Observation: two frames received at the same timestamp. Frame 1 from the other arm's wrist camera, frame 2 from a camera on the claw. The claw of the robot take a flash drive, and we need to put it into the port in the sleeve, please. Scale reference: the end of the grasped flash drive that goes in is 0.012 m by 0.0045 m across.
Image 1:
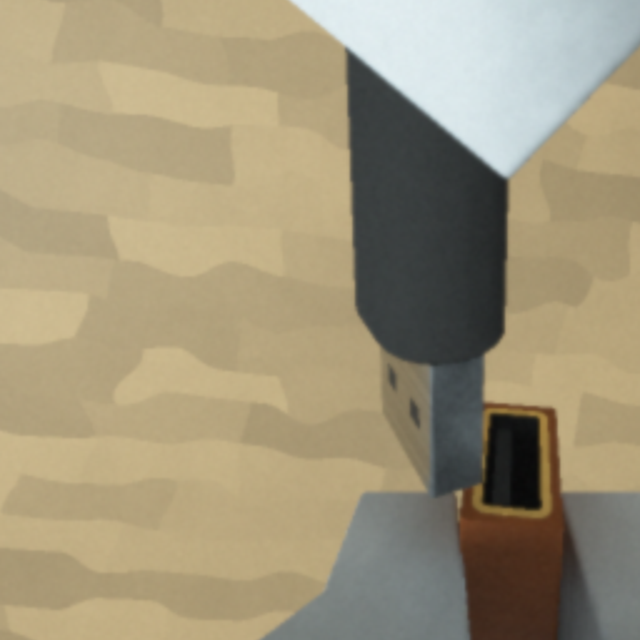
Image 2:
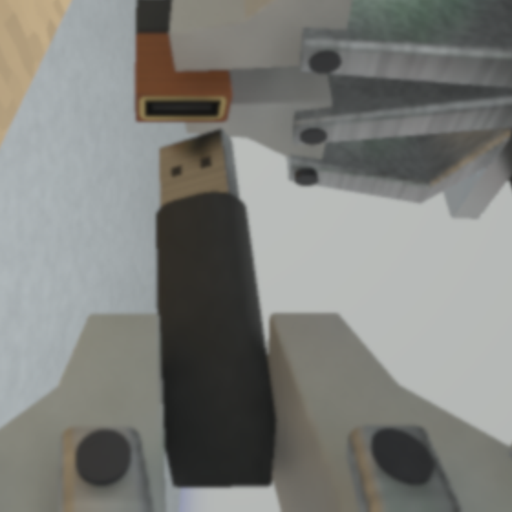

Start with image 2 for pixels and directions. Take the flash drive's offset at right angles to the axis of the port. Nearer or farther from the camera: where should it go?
nearer
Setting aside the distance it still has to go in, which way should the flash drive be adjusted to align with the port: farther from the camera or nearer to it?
Nearer
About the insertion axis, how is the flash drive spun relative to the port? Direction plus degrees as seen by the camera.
CCW 31°
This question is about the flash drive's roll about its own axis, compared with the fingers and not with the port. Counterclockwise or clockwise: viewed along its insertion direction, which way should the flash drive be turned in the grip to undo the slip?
It should be turned clockwise in the grip.
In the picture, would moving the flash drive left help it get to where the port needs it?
Yes
